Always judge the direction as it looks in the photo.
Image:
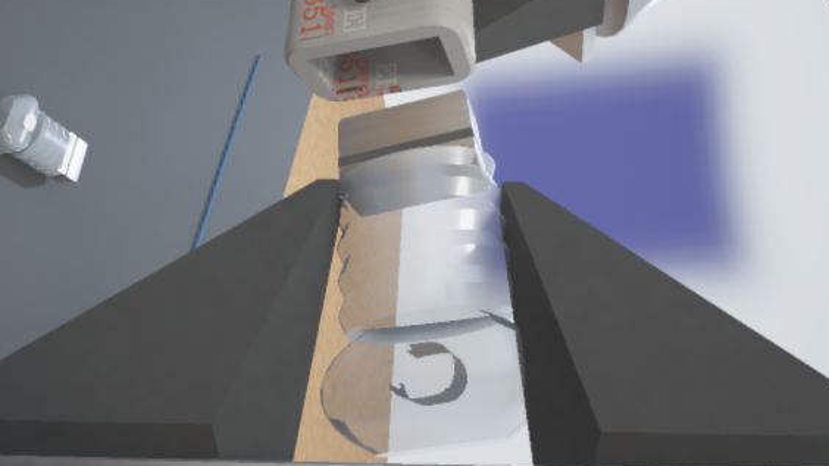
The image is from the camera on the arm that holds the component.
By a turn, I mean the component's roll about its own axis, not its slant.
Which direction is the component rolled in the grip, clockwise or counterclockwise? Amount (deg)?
Counterclockwise, 15°
